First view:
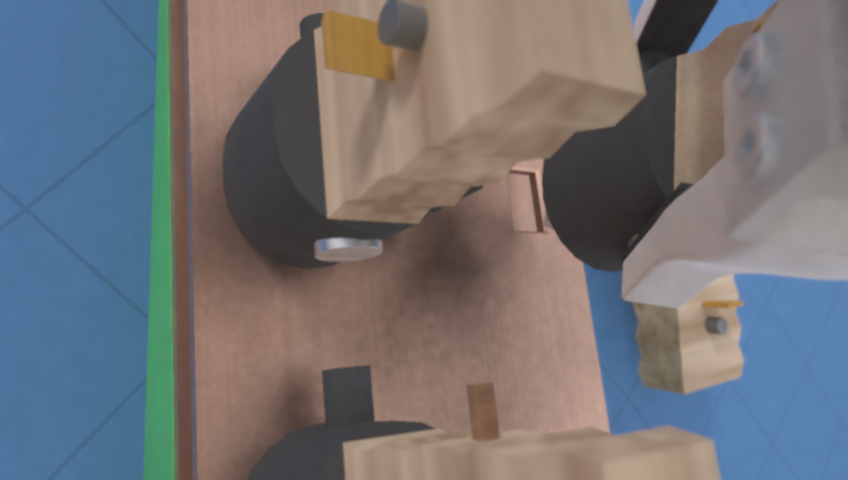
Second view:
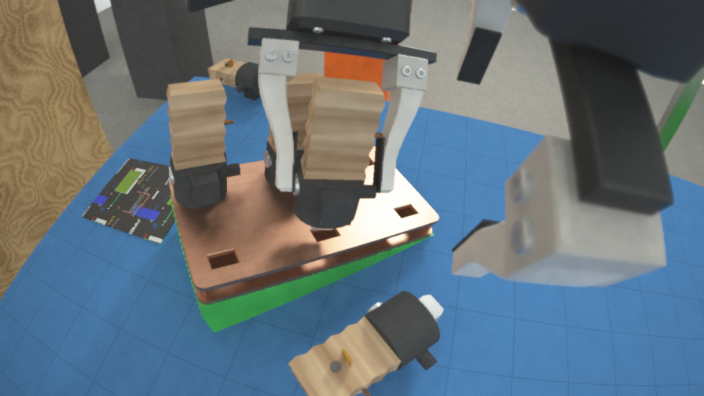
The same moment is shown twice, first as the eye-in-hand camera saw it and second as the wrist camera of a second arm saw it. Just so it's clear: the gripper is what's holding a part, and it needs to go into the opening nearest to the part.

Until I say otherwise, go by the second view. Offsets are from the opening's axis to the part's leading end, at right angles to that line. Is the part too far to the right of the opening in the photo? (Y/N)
N

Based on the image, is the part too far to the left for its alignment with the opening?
Yes

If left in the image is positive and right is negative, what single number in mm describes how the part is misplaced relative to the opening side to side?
+3.0 mm

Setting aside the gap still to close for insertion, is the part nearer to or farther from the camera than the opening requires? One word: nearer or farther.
nearer

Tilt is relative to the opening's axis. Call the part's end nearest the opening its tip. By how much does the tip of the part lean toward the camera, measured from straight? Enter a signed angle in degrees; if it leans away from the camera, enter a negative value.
2°

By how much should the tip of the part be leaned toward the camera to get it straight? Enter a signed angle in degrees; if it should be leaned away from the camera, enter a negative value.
-2°

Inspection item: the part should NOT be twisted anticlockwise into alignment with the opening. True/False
False

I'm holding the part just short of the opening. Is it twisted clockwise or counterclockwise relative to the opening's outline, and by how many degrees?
Clockwise, 18 degrees.
